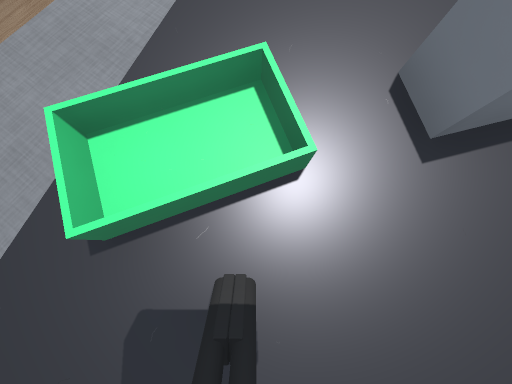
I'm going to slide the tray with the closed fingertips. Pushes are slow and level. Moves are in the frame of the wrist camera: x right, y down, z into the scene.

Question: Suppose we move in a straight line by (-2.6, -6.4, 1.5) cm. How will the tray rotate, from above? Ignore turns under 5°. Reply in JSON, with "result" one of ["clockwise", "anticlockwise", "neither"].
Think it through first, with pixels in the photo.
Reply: The push goes from (235, 286) to (196, 173).
In the photo, it goes mostly up.
The center of mass is at (188, 143).
The push's line passes through the center of mass.
Pushing up, through the center of mass, slides it with almost no turn.
Answer: {"result": "neither"}

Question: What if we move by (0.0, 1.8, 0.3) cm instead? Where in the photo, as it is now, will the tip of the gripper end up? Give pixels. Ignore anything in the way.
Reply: (236, 314)
